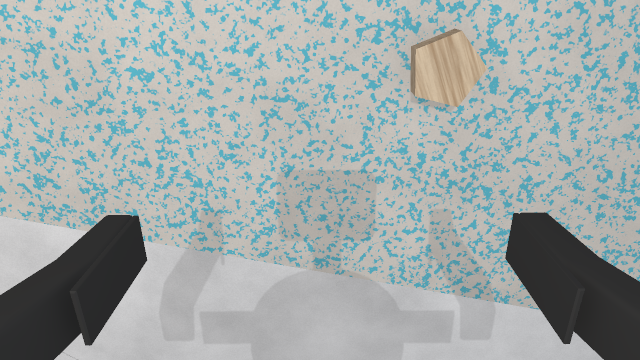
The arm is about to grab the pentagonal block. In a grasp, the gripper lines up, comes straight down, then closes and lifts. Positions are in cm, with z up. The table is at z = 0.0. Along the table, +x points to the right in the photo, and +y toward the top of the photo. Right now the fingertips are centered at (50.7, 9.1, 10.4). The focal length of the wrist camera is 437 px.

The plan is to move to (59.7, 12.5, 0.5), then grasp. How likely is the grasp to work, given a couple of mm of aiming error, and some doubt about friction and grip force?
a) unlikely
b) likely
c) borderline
b

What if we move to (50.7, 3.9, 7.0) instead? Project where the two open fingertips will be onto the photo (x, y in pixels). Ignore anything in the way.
(194, 302) and (455, 301)

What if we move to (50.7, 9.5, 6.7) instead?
(179, 174) and (471, 171)

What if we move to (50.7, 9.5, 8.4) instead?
(163, 195) and (487, 193)

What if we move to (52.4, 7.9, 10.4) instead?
(204, 270) and (558, 268)
